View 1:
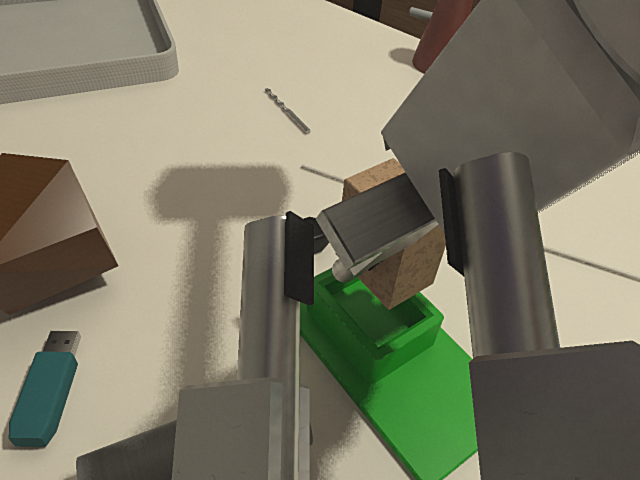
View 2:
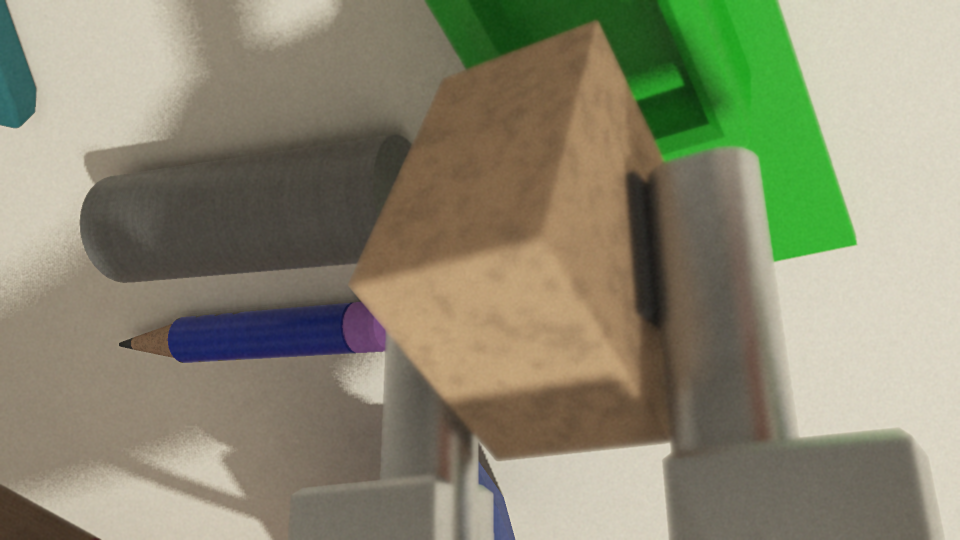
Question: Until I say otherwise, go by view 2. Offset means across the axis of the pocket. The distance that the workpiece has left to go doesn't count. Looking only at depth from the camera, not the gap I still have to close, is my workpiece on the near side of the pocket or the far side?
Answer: It's on the far side.
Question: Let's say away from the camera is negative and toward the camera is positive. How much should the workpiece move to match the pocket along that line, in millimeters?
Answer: +0.8 mm
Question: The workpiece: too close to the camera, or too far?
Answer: Too far
